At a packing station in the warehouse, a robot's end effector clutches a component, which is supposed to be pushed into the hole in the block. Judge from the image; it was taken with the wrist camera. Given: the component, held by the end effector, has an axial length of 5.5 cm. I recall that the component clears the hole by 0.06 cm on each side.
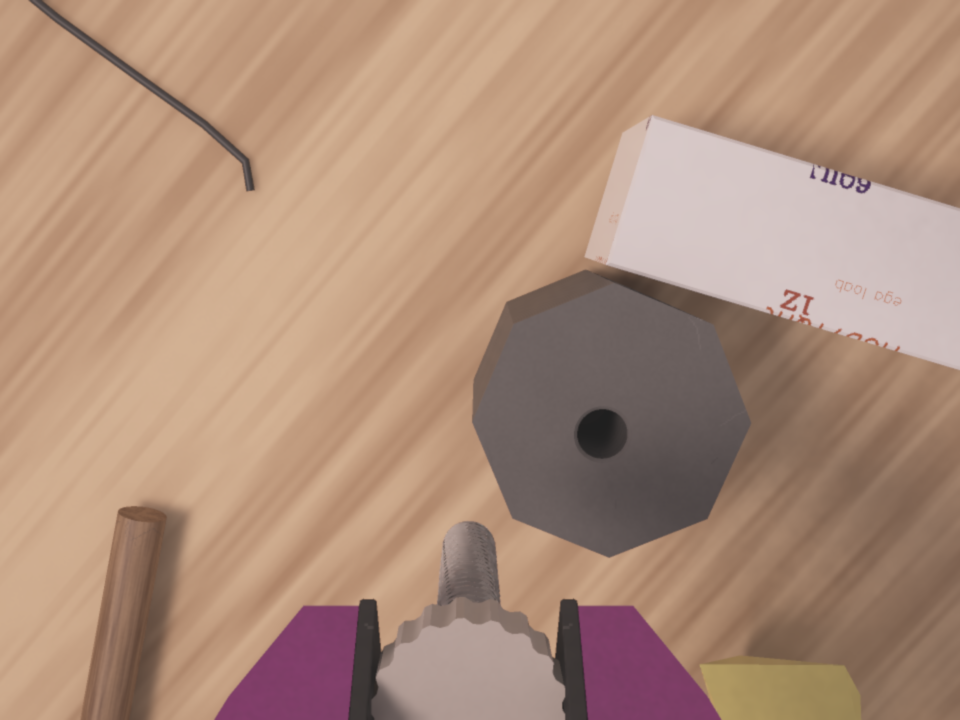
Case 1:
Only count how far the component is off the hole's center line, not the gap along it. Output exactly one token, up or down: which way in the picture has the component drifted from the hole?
down
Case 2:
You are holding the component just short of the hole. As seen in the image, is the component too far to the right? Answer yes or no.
No
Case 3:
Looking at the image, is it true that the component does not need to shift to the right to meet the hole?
No
